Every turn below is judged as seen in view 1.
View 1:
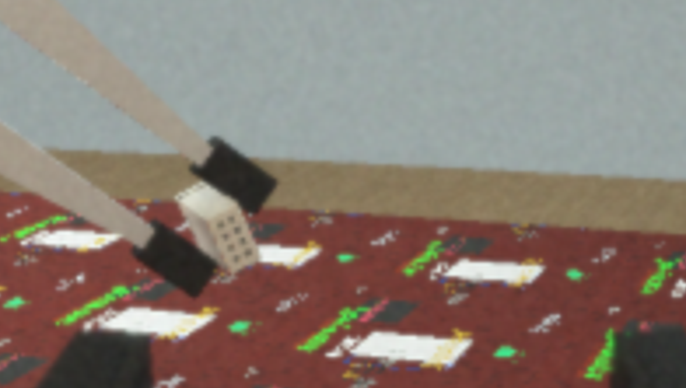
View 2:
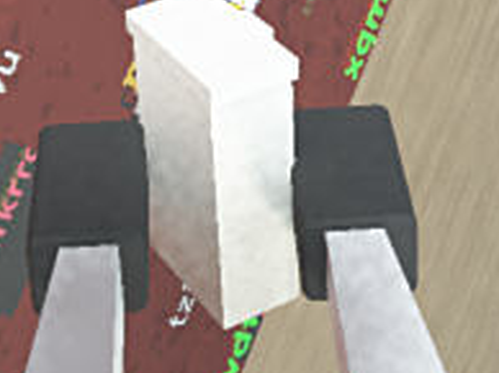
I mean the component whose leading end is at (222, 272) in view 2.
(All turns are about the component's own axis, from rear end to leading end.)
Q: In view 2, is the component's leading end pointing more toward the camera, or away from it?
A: away

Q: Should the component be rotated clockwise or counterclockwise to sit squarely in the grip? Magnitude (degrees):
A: counterclockwise, 28 degrees

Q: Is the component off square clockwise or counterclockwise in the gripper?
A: clockwise
